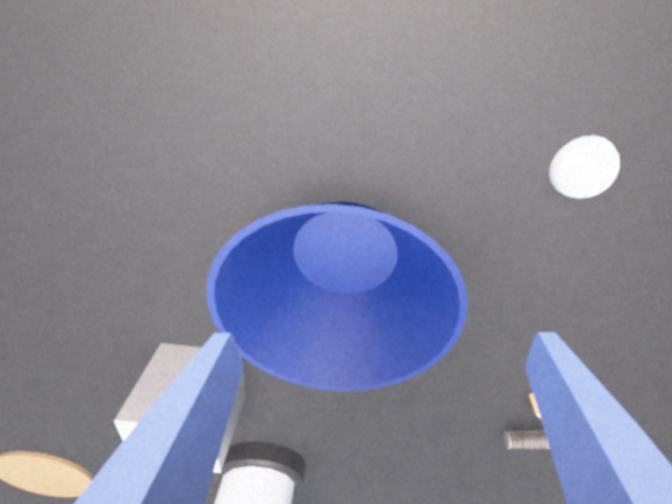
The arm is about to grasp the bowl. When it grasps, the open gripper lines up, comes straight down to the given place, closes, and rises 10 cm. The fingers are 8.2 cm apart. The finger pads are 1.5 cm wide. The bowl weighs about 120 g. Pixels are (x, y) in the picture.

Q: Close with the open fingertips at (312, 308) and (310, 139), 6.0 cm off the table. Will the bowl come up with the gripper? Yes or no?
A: No
